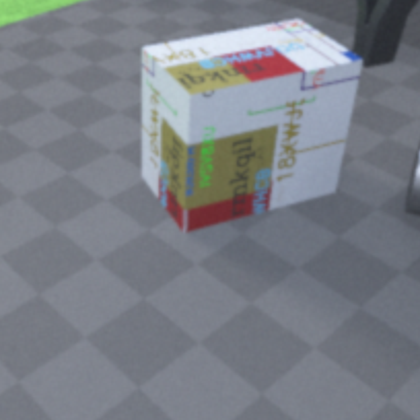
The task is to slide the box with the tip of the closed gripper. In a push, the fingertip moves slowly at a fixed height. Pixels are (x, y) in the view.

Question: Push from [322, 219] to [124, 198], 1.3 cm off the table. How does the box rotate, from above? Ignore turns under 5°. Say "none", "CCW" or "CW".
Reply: CW
